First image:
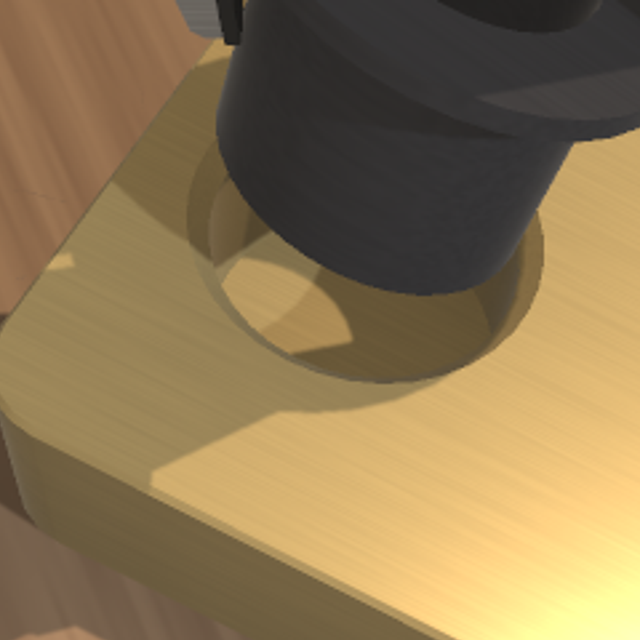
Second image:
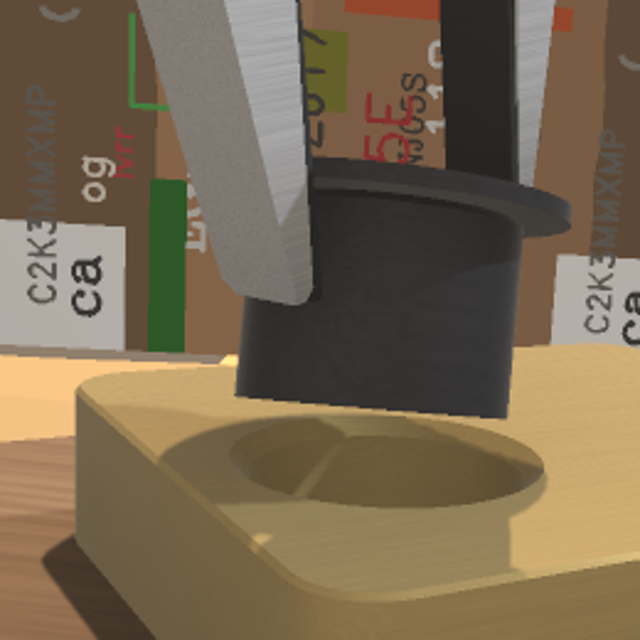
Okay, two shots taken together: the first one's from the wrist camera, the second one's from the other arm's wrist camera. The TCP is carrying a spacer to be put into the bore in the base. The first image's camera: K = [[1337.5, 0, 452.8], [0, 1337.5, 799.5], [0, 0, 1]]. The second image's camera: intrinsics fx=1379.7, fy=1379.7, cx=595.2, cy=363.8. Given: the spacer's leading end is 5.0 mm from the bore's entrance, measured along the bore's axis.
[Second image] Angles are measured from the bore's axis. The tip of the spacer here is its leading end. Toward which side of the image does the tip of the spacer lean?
Left
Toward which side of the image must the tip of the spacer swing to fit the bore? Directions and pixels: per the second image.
Right
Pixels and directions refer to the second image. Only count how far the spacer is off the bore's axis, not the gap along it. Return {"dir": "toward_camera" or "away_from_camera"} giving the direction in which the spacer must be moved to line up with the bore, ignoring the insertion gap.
{"dir": "toward_camera"}
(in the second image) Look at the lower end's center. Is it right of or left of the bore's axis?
left
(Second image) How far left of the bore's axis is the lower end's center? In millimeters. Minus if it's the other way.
2.0
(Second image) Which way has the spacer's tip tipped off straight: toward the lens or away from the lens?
Toward the lens, by 15°.
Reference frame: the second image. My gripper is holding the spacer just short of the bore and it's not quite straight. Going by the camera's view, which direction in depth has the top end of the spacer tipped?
Away from the camera
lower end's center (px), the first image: (374, 168)
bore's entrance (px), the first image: (369, 228)
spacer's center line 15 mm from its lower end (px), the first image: (434, 22)
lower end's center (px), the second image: (373, 408)
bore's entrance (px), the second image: (389, 456)
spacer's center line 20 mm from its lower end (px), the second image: (389, 224)
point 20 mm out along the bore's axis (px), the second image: (398, 274)
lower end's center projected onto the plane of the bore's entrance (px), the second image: (370, 452)
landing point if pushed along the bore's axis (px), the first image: (369, 207)
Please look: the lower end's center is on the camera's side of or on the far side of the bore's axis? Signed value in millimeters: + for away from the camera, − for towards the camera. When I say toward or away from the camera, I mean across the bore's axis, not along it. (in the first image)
2.5
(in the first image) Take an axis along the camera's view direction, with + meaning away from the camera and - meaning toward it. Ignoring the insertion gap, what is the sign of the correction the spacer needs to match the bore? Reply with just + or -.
-
